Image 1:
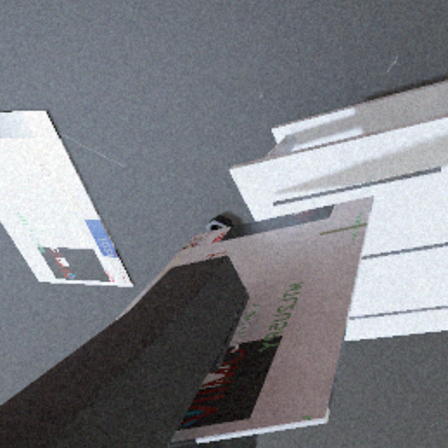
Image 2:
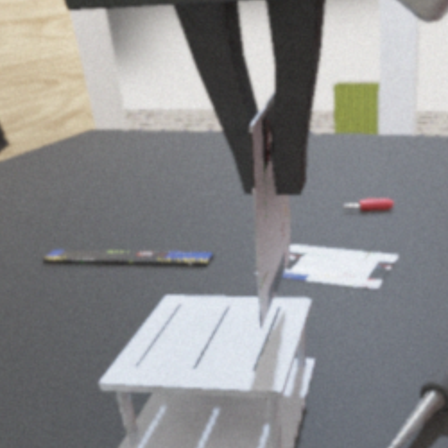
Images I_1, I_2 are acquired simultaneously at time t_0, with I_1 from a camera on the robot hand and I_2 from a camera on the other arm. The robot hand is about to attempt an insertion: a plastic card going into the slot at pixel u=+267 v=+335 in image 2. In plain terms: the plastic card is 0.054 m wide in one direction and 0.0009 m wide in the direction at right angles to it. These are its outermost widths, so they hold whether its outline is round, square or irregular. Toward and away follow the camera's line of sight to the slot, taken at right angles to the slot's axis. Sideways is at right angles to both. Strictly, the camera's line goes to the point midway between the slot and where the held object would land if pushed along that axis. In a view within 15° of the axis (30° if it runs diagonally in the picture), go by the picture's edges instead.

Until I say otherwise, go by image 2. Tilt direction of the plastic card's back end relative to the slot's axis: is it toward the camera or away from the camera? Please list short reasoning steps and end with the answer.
If it were straight, the plastic card would be seen about 64° from end-on
It's seen about 53° from end-on
Its back end leans 64 - 53 = 11° toward the camera, so its tip points away from the camera
So: toward
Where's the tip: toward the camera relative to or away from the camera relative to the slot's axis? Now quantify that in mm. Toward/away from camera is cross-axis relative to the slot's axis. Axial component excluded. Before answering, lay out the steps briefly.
Image 2: tip at (276, 291), slot at (267, 335)
Image 1: tip at (283, 216), slot at (352, 187)
Let g be the gap along the axis, d the offset away from image 2's camera, and s the offset to the right in image 2
s ≈ 5.5 mm
In image 2 it looks 19.7 mm out along the axis: 0.87 g + 0.5 d - 0.01 s = 19.7
In image 1 it looks -13.3 mm across the axis (right is positive): -0.5 d - 0.86 s = -13.3
Solving: g = 12.9 mm, d = 17.1 mm
So: away, 17.1 mm
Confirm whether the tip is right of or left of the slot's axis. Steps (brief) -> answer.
Tip at (276, 291), slot at (267, 335)
Gap along the axis ≈ 12.9 mm
Pushed straight in, it lands at (278, 316)
Its miss has a component of 12.2 px right
Scale that way ≈ 2.24 px/mm
Offset = 12.2 / 2.24 = 5.4 mm
So: right
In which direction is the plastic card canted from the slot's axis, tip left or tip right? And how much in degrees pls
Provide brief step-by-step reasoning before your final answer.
Tip at (276, 291)
50 mm back along its center line: (273, 189)
If it were straight, that would be at (266, 179)
The difference has a component of 6.0 px right
At about 2.51 px/mm, that's 6.0 / 2.51 = 2.4 mm
Its back end leans asin(2.4 / 50) = 3° that way, so its tip points left
So: left, 3°
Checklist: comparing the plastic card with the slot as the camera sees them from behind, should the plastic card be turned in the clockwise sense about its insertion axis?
No
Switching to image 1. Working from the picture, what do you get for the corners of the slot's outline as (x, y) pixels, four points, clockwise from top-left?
(274, 201), (437, 167), (438, 172), (276, 206)
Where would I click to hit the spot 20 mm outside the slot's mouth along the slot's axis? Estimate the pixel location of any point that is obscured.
(333, 221)
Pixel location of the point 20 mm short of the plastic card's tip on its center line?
(264, 246)
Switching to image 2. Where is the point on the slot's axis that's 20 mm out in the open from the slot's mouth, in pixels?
(263, 294)
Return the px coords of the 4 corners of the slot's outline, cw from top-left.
(277, 307), (280, 307), (255, 369), (252, 369)
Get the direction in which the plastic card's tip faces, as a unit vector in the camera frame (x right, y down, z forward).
[-0.01, 0.74, 0.67]
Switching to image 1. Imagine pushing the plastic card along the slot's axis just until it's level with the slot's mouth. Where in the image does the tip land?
(298, 195)
